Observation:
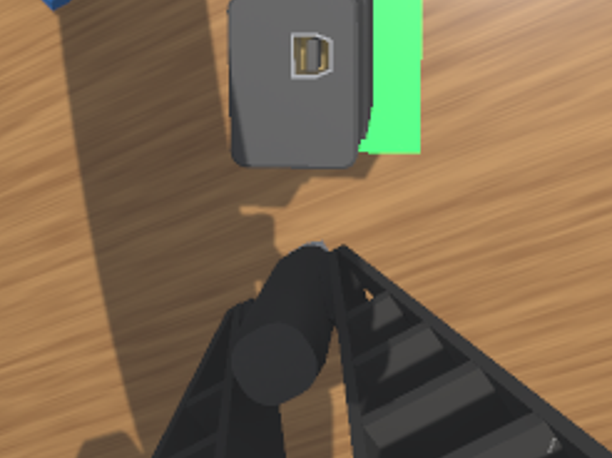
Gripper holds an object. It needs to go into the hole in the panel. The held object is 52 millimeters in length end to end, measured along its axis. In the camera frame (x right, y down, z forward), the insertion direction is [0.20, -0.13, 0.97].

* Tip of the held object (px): [314, 261]
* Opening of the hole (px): [311, 55]
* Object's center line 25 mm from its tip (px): [299, 300]
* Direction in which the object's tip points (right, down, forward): [0.20, -0.05, 0.98]
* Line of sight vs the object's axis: 16 deg
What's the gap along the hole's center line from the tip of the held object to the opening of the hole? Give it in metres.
Can't tell exactly when looking along the axis: roughly 0.0140 to 0.0310 m. A side view would settle it.
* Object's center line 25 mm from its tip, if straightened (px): [299, 313]
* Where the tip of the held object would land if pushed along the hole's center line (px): [322, 235]
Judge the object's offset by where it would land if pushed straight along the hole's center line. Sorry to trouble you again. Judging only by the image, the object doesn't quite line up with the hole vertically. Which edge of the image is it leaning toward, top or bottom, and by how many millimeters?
Bottom, 39.3 mm
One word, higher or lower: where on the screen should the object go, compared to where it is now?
higher
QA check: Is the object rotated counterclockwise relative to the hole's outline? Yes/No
Yes
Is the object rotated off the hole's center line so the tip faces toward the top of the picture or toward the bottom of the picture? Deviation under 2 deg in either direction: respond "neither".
Down
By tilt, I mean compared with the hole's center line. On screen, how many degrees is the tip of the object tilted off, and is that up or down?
5°, down
